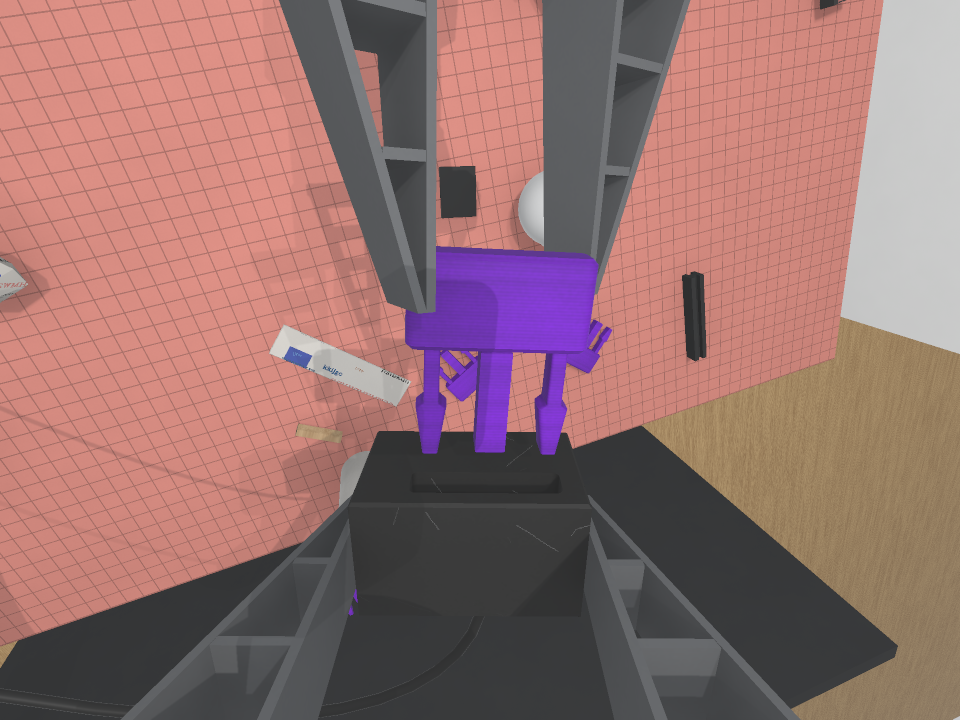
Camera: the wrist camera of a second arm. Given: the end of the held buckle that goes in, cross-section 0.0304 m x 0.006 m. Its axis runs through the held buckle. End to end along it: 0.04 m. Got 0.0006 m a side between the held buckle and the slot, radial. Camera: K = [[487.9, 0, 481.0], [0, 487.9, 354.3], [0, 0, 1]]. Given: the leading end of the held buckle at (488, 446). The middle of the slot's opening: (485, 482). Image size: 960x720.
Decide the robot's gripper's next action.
Tilt the held buckle's tail end 3° left, pivoting on its leading end. Twist it 5° clockwise, as seen from its tail end. Move the held buckle 2.4 mm closer to the camera. Then push it straight in.
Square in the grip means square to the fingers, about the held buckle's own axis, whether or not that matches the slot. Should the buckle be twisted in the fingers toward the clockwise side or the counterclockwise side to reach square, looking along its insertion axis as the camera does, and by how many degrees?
the counterclockwise side, 28 degrees
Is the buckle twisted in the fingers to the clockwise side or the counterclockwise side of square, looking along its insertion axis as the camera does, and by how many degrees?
the clockwise side, 28 degrees
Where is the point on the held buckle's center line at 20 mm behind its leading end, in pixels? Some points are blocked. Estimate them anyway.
(494, 357)
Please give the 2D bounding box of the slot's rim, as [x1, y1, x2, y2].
[407, 471, 563, 493]
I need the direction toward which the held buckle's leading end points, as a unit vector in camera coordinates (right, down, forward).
[-0.06, 0.93, 0.35]
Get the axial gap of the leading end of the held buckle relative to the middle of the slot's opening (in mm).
7.2
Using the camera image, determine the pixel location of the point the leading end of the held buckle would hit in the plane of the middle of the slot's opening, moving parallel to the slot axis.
(487, 475)
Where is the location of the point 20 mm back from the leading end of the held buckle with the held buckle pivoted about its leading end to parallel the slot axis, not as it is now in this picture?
(489, 356)
